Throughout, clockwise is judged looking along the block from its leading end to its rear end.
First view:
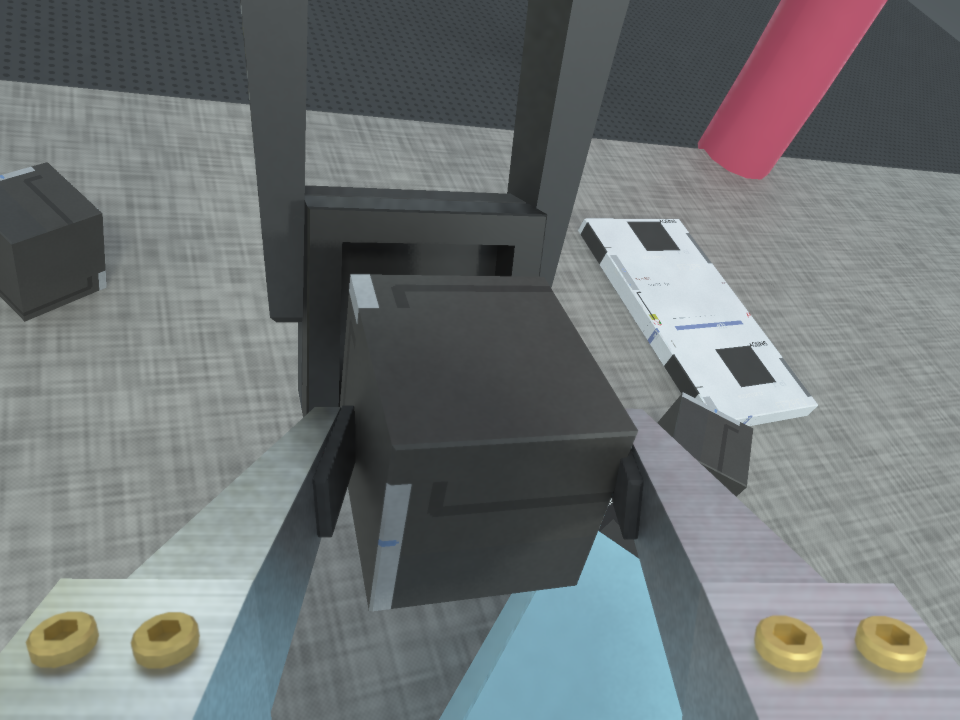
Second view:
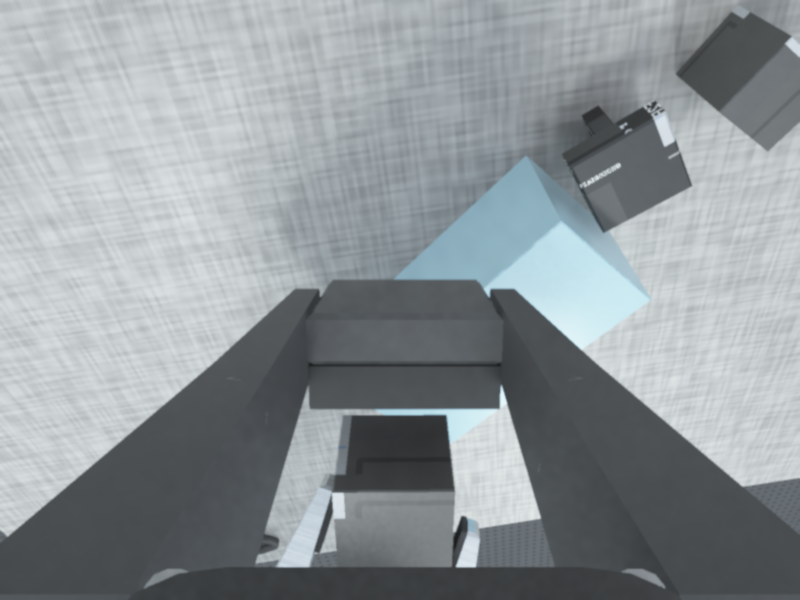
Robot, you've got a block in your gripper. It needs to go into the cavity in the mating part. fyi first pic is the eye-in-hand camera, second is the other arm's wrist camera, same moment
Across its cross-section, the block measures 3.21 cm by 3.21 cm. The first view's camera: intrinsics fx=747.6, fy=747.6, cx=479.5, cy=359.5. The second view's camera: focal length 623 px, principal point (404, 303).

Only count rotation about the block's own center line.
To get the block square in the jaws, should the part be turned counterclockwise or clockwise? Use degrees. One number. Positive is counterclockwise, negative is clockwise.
-10
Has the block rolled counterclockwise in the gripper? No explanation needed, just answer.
Yes
